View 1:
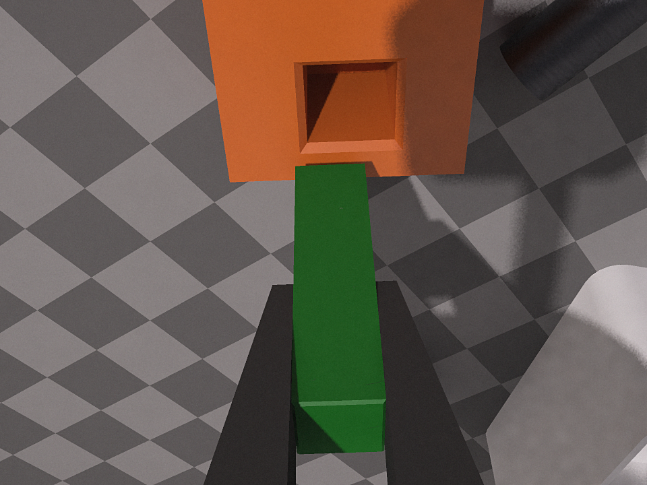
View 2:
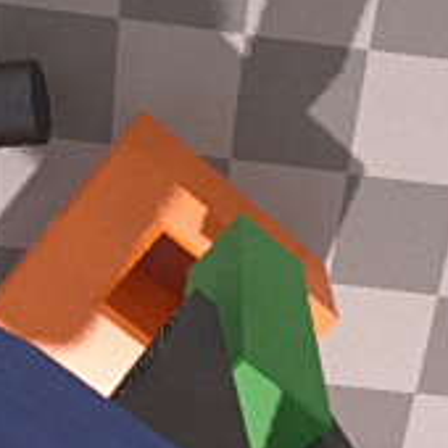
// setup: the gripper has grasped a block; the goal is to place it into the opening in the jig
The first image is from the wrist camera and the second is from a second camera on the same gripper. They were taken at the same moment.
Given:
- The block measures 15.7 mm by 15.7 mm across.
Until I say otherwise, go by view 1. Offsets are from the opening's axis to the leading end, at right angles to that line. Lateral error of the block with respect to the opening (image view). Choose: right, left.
Left
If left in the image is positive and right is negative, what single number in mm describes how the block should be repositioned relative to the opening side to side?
-5.5 mm
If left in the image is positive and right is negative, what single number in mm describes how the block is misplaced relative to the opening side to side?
+5.5 mm
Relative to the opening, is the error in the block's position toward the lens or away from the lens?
Away from the lens
